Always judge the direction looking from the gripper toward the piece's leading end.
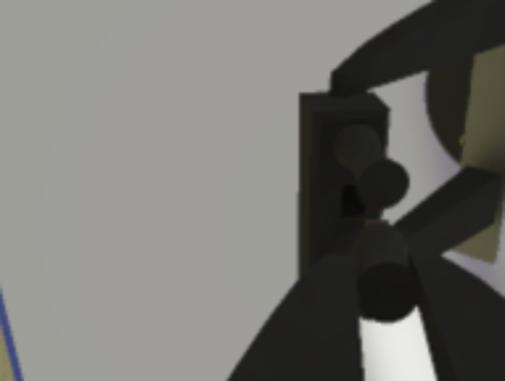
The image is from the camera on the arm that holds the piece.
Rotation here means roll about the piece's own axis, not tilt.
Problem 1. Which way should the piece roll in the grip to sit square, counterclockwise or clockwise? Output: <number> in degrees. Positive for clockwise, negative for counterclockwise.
0
